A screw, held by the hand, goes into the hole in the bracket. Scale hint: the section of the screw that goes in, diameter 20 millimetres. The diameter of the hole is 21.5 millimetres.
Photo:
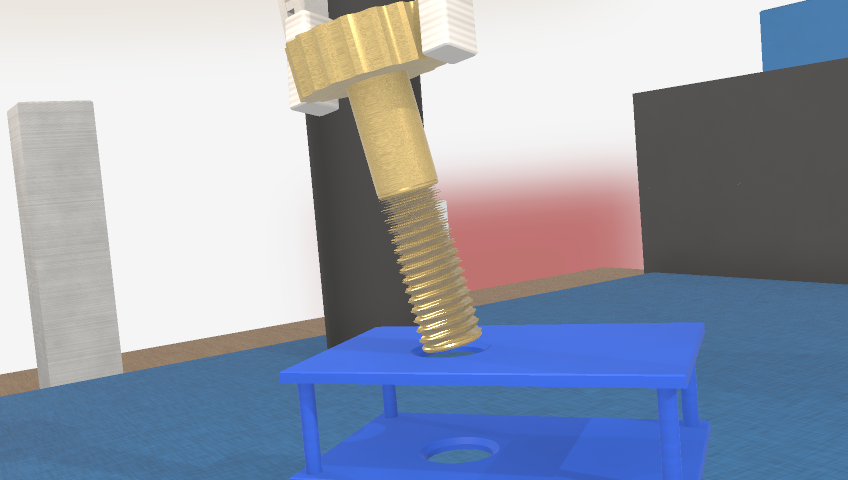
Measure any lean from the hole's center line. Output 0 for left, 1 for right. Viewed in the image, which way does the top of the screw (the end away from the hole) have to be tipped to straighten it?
1
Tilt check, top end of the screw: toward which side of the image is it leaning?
Left
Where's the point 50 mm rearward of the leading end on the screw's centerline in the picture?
[407, 187]
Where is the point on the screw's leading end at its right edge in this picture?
[480, 335]
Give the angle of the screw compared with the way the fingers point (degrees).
17.5°
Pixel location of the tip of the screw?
[452, 342]
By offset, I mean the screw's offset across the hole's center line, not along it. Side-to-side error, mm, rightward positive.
0.7 mm
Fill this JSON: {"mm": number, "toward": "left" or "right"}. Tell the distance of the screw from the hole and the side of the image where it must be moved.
{"mm": 0.7, "toward": "left"}
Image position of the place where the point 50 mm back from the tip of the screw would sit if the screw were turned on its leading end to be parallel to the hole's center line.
[439, 182]
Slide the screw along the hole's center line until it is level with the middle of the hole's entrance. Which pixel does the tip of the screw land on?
[453, 349]
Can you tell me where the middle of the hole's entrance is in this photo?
[450, 348]
